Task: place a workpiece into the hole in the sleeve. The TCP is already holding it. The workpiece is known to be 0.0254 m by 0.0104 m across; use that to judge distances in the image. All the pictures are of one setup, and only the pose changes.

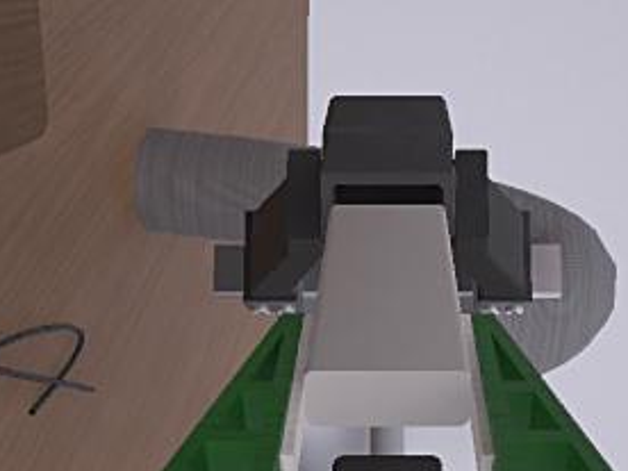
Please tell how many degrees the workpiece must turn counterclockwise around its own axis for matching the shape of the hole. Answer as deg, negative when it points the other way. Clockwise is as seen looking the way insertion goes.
0

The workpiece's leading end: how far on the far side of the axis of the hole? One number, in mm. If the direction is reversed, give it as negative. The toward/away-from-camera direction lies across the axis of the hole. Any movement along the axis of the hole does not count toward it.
0

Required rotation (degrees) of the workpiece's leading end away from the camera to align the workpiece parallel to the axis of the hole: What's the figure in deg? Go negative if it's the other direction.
0

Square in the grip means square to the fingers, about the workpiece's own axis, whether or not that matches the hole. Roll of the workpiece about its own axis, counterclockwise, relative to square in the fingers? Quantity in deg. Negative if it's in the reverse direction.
0

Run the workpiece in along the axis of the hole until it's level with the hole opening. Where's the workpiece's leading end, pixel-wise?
(387, 206)

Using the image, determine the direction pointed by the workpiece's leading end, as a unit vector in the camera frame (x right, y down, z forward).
[0.00, -0.52, 0.86]

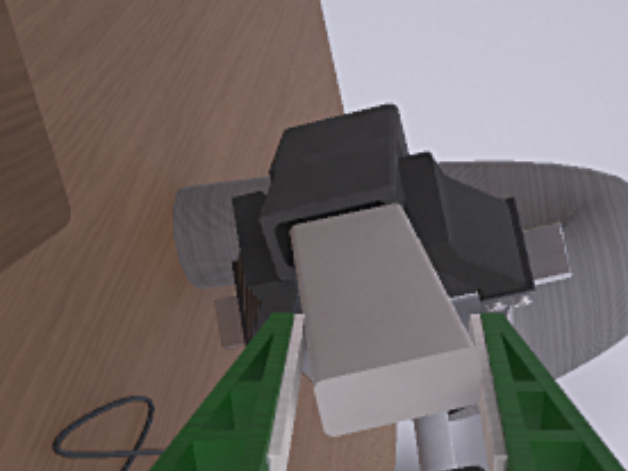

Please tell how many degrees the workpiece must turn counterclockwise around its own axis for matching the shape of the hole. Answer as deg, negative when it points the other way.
4

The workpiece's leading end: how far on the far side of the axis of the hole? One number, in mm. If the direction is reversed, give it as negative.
-1

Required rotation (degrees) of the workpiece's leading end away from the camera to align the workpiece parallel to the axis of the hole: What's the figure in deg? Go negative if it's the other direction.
-4

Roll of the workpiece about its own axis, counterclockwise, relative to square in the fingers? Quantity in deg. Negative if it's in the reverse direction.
10

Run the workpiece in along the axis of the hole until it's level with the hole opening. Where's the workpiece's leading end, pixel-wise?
(350, 231)

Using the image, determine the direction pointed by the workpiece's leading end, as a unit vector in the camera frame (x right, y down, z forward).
[-0.15, -0.47, 0.87]

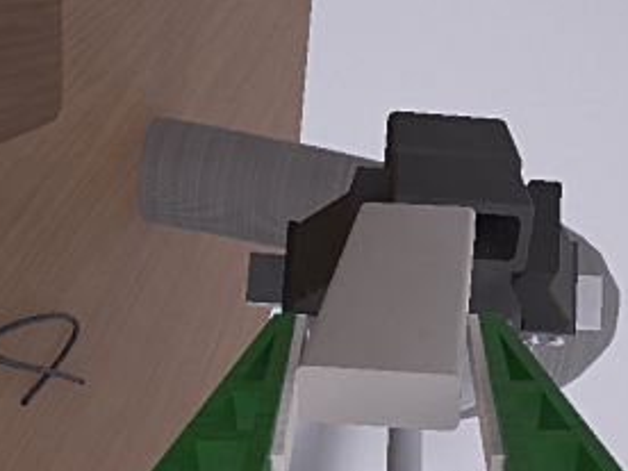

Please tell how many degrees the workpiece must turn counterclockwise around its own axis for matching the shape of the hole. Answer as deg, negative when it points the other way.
-4

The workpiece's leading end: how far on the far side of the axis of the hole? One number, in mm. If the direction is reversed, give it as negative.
-5

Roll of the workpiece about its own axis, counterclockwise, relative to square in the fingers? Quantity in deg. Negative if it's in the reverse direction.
0

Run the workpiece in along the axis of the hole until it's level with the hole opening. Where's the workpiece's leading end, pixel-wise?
(416, 222)

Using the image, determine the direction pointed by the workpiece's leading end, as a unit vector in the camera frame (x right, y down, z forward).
[0.12, -0.51, 0.85]

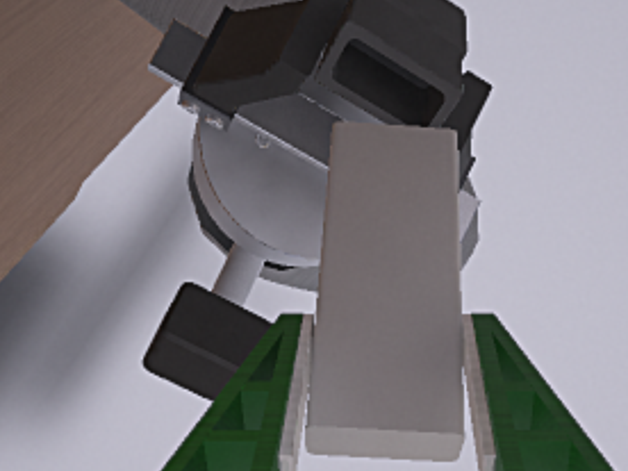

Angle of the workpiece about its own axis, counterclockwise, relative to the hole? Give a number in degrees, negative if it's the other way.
26

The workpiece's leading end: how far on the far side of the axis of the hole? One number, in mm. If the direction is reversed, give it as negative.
1

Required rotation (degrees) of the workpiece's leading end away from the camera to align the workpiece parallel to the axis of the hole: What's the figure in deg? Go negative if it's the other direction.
20

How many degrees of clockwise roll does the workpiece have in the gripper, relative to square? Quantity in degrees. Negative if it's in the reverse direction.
4

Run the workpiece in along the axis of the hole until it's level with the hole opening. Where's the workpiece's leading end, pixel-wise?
(401, 91)

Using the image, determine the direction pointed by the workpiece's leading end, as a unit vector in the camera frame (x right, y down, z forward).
[0.03, -0.84, 0.54]

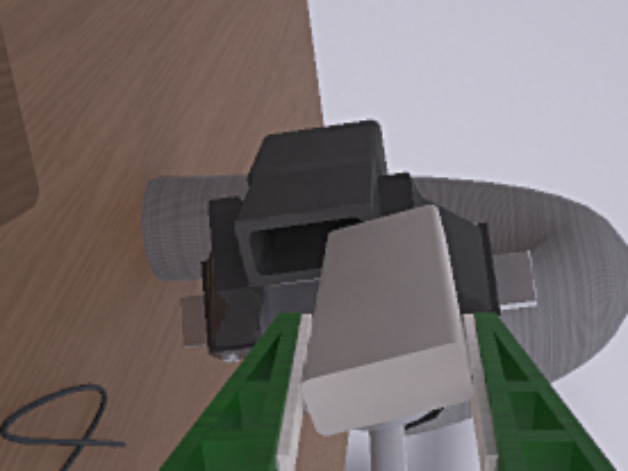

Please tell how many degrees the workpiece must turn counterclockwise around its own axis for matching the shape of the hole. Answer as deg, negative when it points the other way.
-8

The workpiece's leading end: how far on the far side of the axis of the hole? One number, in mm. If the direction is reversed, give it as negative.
-5

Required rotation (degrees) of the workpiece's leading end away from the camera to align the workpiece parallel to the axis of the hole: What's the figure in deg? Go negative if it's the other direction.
-3

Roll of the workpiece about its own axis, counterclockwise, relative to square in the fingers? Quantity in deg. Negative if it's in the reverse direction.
16

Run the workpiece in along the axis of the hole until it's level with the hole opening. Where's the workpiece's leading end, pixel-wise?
(386, 236)

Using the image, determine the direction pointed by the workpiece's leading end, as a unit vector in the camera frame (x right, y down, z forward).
[0.00, -0.46, 0.89]

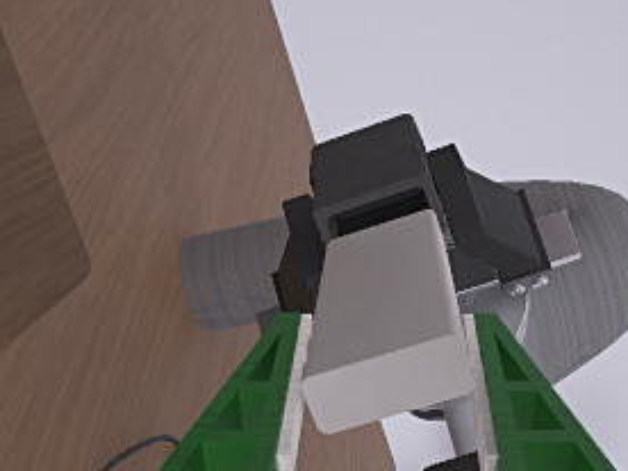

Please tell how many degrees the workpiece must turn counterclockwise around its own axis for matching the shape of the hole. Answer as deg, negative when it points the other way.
0

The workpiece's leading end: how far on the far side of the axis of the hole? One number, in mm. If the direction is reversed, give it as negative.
-3

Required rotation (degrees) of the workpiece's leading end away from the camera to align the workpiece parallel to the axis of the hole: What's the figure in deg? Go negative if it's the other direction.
-3

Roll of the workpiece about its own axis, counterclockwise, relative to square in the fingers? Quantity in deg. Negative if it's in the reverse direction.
18

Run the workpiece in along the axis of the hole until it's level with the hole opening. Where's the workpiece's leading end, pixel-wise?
(379, 208)

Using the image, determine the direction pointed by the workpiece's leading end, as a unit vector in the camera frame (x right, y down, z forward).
[-0.01, -0.42, 0.91]

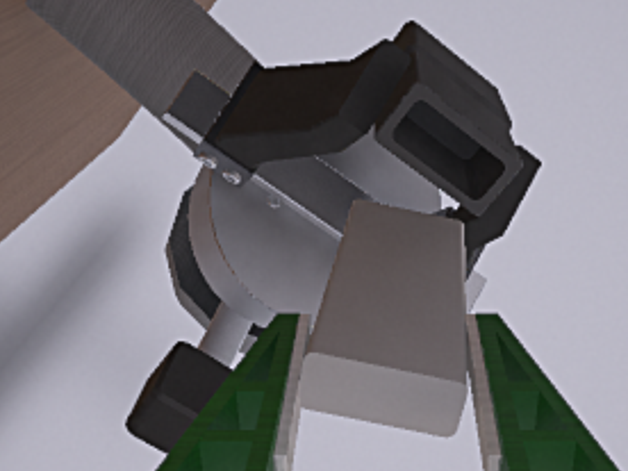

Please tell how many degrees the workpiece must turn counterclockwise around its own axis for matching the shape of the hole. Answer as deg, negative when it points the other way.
-26

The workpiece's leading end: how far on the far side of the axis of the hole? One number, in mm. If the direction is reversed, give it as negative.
13

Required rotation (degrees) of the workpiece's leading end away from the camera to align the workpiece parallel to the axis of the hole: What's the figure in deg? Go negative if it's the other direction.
-2

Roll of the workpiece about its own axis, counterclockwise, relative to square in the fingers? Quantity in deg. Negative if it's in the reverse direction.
-11

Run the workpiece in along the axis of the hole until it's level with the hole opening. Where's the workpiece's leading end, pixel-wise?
(403, 210)

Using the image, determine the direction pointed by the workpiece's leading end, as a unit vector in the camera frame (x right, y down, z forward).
[0.07, -0.49, 0.87]
